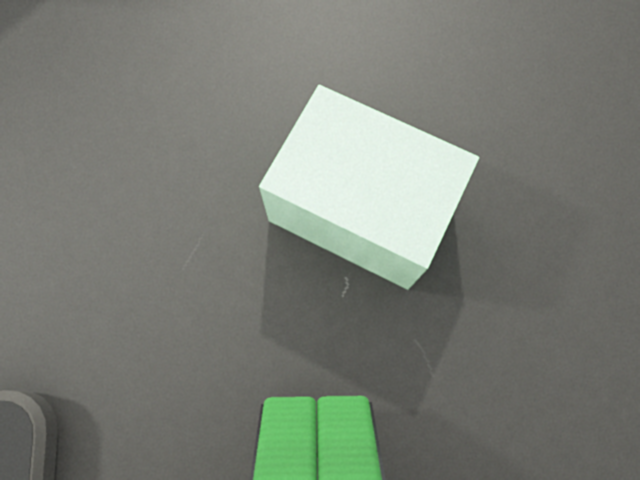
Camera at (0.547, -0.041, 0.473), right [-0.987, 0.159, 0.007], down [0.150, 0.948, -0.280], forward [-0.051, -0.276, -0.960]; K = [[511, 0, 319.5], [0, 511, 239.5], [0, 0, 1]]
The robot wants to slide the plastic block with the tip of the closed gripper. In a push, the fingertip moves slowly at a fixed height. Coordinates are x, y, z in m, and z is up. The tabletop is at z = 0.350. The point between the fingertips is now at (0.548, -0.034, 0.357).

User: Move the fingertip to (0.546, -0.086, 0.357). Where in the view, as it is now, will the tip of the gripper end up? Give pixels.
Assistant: (287, 197)

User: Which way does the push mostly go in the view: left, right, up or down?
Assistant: up

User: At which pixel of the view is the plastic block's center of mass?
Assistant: (365, 191)

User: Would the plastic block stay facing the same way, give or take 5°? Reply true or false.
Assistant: false
